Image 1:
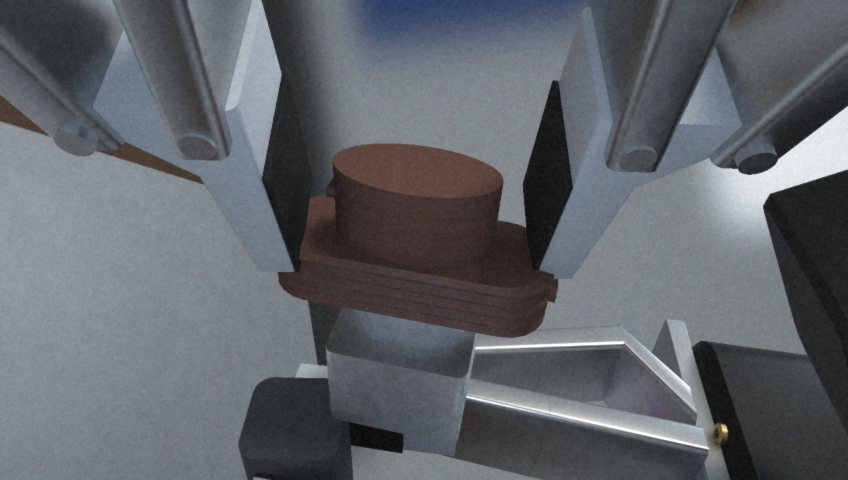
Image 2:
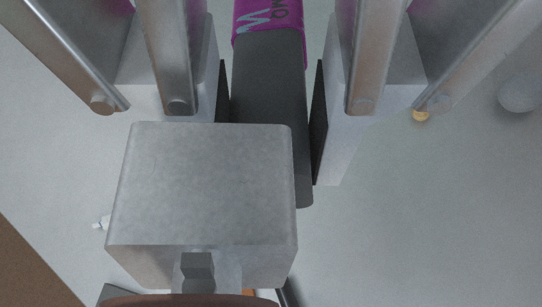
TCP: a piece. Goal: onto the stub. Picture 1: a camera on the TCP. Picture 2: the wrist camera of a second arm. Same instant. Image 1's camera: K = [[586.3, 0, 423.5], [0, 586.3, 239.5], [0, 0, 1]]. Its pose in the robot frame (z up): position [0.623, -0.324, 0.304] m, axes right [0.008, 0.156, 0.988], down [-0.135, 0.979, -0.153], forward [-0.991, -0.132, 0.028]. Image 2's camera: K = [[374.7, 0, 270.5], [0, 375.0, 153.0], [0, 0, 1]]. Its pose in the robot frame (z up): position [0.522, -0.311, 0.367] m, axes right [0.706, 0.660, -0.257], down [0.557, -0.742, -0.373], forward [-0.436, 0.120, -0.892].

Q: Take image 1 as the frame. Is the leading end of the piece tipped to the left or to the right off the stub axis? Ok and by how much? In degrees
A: Left, 1°

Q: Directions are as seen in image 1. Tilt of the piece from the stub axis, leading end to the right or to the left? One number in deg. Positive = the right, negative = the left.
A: -1

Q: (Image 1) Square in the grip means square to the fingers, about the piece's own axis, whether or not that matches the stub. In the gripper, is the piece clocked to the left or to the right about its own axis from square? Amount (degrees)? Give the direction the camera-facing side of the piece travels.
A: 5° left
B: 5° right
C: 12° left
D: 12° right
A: C

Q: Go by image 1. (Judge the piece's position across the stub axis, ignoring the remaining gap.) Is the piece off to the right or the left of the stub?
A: It's off to the right.

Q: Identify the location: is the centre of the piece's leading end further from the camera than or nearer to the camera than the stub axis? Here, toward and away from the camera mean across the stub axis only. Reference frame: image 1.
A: Further

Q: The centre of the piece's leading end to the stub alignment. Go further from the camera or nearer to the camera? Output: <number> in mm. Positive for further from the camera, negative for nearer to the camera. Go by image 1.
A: -4

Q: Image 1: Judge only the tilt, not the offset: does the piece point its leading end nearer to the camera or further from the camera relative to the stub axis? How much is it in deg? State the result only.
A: Further, 1°

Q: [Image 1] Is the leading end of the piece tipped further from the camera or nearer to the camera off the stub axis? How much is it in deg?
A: Further, 1°

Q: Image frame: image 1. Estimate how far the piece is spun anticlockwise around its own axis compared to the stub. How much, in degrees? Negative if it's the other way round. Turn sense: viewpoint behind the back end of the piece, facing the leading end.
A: -12

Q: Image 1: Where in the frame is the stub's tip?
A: (294, 415)

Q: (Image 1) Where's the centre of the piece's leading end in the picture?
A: (407, 380)

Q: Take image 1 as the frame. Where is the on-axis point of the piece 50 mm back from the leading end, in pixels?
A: (415, 208)

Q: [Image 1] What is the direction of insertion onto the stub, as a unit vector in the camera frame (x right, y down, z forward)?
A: [-0.03, 0.80, 0.60]

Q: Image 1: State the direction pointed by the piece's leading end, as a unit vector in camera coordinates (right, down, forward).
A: [-0.05, 0.79, 0.62]

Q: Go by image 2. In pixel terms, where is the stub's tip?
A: (271, 194)

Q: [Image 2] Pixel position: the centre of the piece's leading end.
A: (216, 162)

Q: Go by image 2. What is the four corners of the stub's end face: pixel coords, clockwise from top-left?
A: (220, 178), (310, 172), (314, 207), (239, 212)

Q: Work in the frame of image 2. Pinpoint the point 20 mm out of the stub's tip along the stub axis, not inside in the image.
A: (271, 269)

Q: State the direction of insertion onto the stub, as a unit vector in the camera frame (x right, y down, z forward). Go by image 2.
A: [0.00, -0.86, 0.51]

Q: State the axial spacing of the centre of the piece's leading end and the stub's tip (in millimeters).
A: 4 mm

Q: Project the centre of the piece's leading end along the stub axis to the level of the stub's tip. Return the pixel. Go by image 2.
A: (217, 148)

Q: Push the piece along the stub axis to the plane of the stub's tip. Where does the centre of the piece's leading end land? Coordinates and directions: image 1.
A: (406, 390)
